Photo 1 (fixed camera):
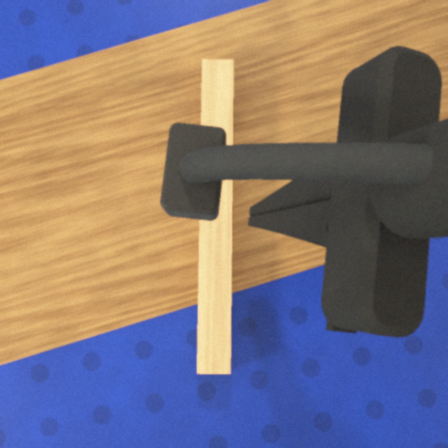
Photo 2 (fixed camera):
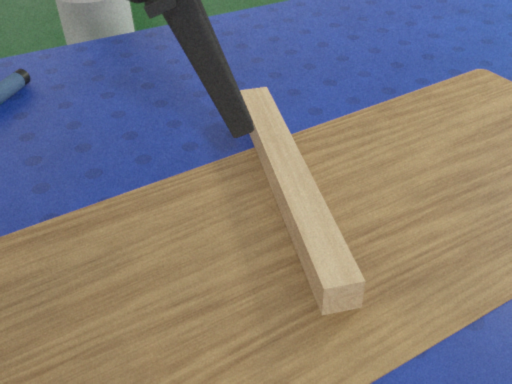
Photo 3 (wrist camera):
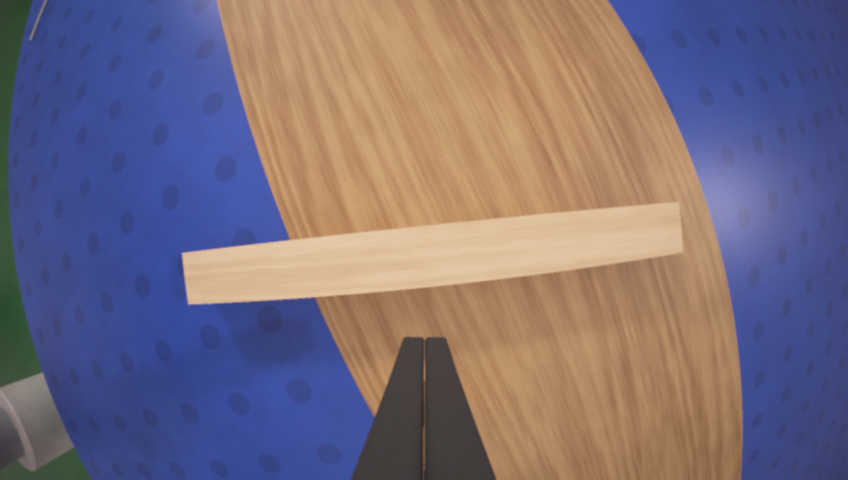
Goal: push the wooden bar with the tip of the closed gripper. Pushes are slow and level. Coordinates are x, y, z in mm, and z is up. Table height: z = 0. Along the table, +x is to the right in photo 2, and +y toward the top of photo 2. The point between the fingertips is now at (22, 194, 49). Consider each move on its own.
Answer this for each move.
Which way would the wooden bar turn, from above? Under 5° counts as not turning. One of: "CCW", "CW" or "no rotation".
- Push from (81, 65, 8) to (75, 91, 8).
no rotation
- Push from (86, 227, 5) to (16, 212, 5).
CCW
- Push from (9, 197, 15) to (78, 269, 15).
CW
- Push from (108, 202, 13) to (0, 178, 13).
CW
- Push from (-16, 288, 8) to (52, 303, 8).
CW
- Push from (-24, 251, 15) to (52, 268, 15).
CW
